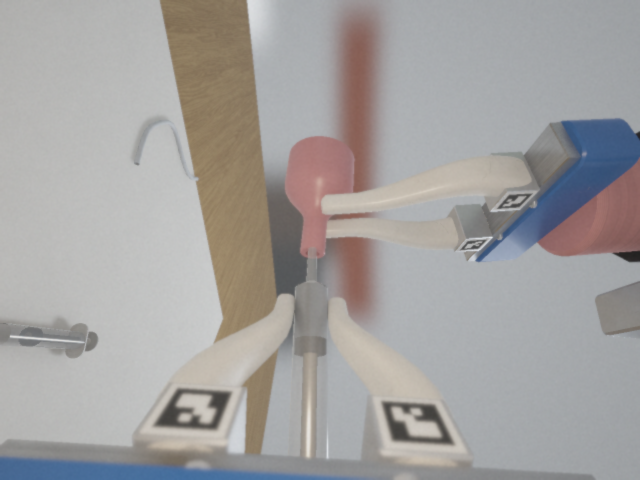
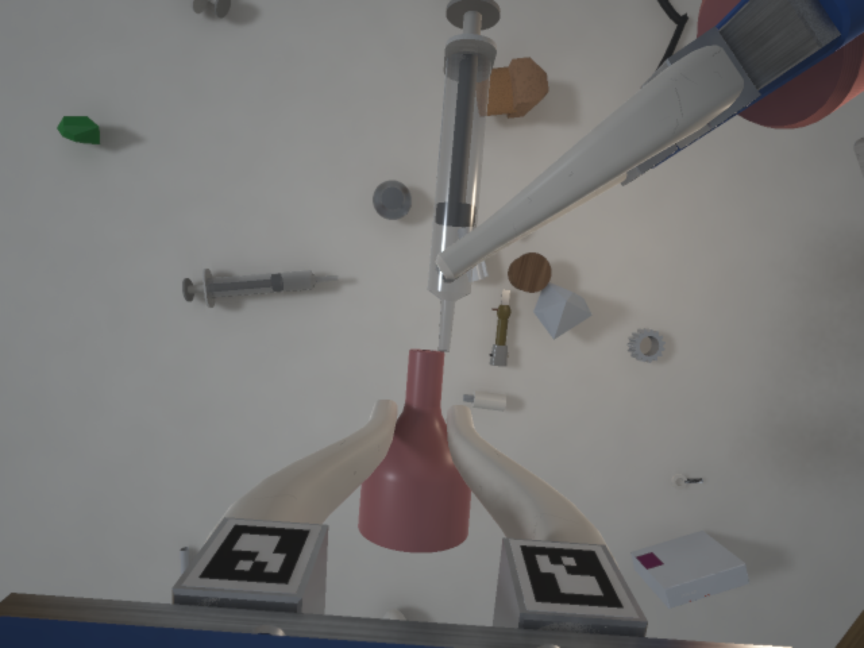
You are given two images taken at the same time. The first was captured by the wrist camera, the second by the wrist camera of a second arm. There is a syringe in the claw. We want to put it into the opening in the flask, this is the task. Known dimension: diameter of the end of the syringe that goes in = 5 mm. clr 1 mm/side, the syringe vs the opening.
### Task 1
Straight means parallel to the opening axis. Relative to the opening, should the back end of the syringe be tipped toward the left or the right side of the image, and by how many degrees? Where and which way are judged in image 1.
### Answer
Toward the left side, 4 degrees
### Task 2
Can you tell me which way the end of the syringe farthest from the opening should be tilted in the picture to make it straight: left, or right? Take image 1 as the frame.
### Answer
Left
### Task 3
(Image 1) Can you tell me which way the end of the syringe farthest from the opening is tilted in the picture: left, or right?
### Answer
Right
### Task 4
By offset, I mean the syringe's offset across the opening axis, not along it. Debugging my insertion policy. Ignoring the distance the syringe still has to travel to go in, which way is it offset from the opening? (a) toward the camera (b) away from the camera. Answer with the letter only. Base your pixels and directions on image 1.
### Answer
a
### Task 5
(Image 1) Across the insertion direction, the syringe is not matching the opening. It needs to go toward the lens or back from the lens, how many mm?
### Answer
Back from the lens, 5.8 mm.
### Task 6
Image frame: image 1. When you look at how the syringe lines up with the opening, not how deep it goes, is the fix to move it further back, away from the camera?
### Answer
Yes
